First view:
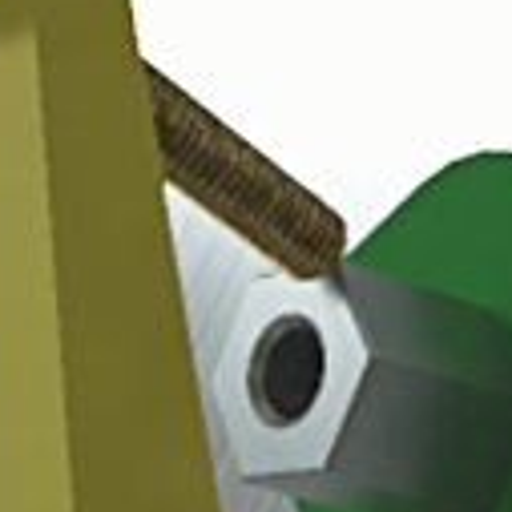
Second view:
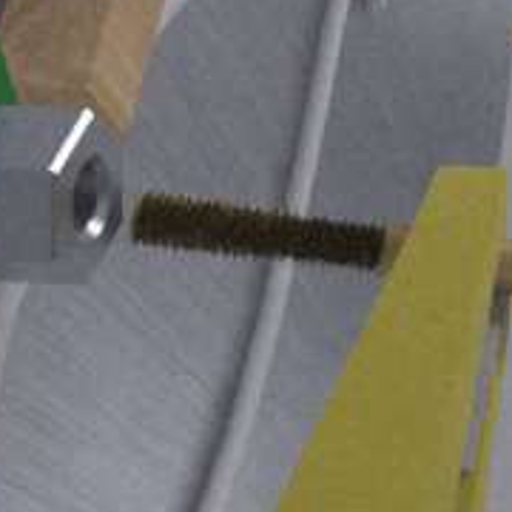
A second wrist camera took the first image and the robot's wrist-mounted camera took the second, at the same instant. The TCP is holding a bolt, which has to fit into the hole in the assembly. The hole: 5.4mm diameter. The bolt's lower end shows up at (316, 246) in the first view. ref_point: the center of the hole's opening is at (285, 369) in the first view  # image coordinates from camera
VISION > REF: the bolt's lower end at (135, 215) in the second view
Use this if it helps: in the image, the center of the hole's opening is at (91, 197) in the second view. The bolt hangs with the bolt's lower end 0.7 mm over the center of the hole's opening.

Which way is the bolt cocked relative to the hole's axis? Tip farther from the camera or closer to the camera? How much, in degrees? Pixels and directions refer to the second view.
closer, 14°

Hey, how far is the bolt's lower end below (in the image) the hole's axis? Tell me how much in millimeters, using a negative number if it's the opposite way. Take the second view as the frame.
1.3

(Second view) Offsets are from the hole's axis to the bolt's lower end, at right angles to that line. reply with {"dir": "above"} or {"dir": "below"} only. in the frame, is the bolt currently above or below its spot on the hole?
{"dir": "below"}

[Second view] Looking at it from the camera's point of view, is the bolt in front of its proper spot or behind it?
behind

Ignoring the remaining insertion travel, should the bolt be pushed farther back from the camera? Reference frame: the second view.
No.

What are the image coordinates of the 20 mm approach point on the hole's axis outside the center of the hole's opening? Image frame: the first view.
(4, 288)

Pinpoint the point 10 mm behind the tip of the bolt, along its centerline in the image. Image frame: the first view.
(207, 161)

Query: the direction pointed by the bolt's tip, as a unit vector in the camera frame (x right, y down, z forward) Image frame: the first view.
[0.70, 0.56, 0.45]

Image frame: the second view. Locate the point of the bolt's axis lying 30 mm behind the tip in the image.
(494, 264)

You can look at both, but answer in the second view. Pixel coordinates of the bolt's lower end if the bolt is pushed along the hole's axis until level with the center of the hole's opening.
(127, 215)

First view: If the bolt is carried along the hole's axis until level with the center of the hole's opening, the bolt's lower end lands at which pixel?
(326, 249)
